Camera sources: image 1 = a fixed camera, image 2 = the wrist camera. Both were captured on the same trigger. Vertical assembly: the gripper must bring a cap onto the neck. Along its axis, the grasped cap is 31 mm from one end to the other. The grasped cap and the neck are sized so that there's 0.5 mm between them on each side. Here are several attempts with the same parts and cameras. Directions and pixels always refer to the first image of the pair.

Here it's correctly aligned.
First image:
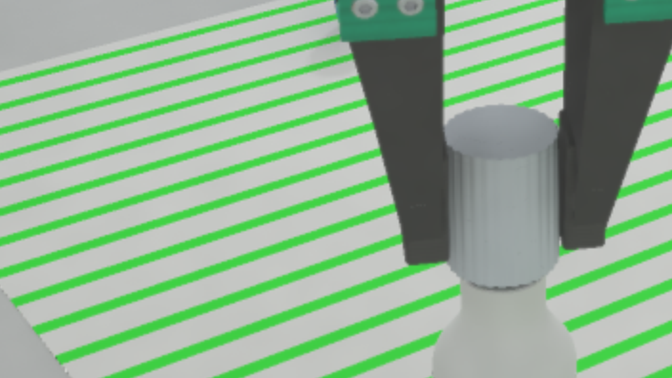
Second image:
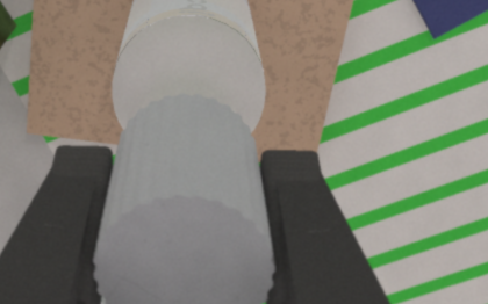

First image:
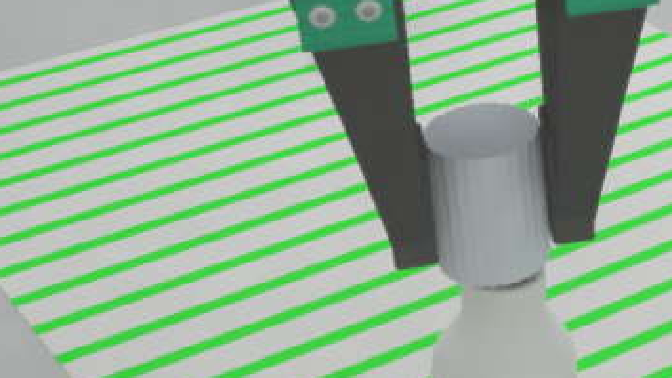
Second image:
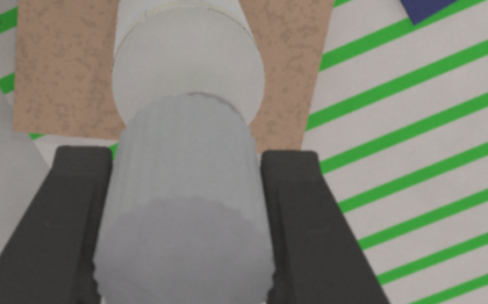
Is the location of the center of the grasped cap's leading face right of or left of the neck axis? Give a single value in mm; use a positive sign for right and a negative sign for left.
-1.8
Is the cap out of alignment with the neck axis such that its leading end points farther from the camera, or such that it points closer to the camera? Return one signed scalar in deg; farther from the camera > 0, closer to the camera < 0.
0.3
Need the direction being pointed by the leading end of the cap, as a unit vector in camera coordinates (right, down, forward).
[0.05, 0.88, 0.46]

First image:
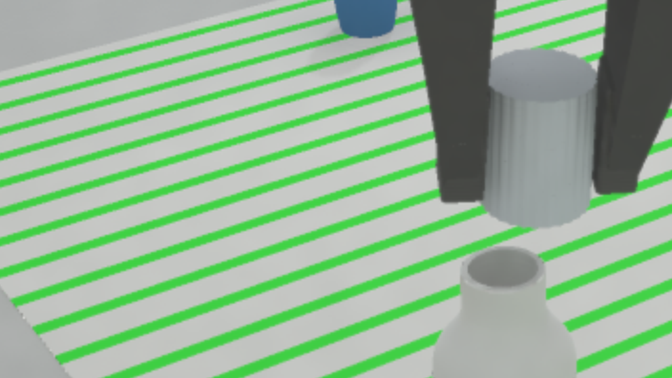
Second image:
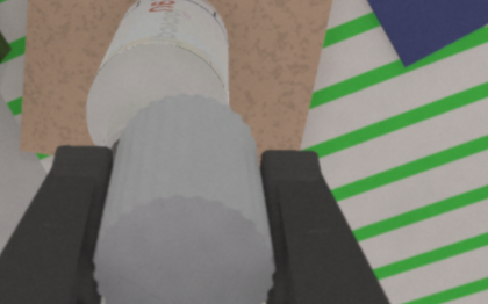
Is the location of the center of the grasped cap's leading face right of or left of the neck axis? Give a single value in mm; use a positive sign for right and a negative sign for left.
7.1
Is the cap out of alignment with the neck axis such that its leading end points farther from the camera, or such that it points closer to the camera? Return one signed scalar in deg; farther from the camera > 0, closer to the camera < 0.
1.5
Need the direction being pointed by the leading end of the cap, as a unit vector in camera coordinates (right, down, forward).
[-0.07, 0.88, 0.47]
